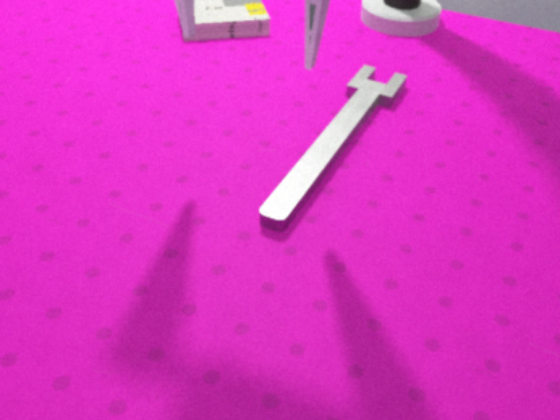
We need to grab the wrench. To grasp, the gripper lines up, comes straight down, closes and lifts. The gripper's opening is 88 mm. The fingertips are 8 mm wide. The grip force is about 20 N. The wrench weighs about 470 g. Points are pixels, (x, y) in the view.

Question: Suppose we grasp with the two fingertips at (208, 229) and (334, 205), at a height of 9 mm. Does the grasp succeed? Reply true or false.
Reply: false
